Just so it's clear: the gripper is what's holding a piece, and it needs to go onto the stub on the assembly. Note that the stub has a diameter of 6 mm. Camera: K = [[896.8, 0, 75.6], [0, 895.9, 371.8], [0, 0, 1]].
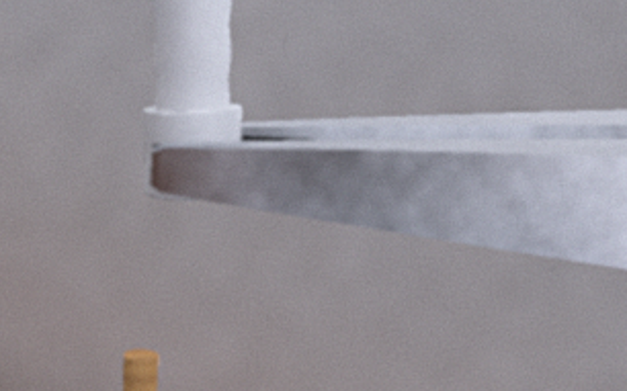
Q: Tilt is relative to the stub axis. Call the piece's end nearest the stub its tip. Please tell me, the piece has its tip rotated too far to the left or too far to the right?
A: Too far to the right.

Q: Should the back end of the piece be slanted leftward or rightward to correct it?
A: It should be slanted rightward.

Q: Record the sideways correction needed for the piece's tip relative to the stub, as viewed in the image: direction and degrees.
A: Left, 3°

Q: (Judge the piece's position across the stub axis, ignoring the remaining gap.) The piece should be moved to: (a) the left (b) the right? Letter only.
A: a

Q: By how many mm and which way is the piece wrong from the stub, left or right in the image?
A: 7 mm right
